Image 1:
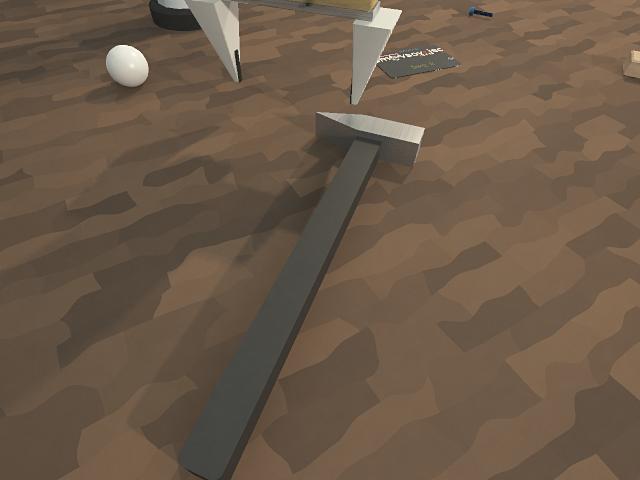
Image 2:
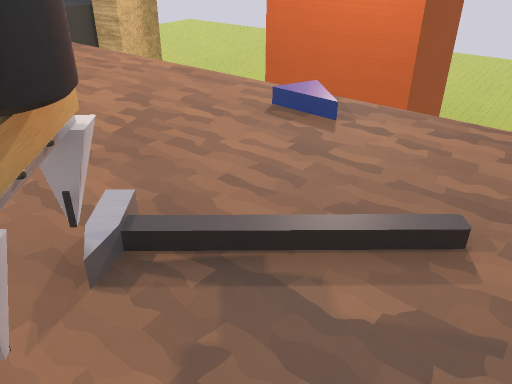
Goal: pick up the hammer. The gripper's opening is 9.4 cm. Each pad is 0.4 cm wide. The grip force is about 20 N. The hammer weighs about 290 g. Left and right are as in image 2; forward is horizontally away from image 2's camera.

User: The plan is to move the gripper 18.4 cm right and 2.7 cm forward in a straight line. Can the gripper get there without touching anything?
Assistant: Yes.
